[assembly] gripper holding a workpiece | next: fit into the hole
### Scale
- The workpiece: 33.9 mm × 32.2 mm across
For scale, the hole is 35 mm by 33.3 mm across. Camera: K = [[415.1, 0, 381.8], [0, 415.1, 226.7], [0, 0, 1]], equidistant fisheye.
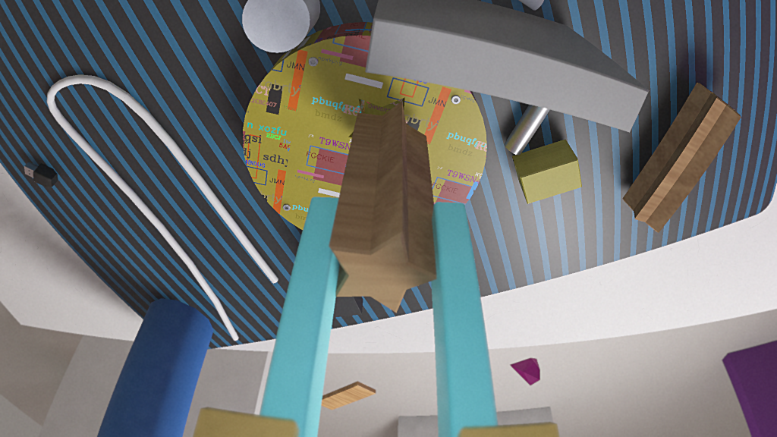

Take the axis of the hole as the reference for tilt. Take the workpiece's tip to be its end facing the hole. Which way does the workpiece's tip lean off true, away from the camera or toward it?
Away

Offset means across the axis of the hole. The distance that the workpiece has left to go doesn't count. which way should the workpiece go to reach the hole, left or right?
left

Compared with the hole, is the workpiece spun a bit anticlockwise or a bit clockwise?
anticlockwise

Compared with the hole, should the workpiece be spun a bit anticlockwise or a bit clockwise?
clockwise

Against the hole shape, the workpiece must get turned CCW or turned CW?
CW
